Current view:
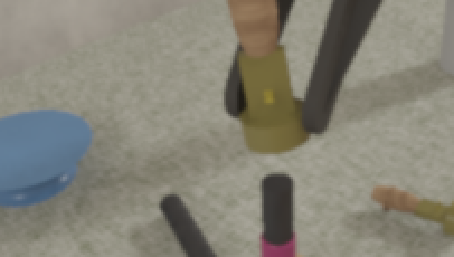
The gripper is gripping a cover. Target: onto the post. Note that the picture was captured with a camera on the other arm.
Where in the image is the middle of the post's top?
(277, 182)
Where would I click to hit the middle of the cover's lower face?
(278, 137)
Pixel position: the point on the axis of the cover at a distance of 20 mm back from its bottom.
(268, 85)
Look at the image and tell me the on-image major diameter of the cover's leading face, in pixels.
68
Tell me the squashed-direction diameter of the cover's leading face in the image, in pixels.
32
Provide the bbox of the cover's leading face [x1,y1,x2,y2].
[245, 121, 311, 155]
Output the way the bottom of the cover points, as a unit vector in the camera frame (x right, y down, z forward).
[0.18, 0.81, 0.56]
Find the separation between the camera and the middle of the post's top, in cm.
24.4 cm
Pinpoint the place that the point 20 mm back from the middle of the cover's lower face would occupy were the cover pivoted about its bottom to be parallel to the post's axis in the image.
(277, 86)
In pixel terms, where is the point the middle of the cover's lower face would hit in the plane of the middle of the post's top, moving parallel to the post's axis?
(278, 179)
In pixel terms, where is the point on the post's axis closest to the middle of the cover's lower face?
(276, 140)
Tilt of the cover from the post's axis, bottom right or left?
right
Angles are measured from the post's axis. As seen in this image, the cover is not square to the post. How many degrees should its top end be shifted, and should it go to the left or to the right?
9 degrees, to the right
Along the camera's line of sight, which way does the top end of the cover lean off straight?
Away from the camera
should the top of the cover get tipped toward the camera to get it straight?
yes
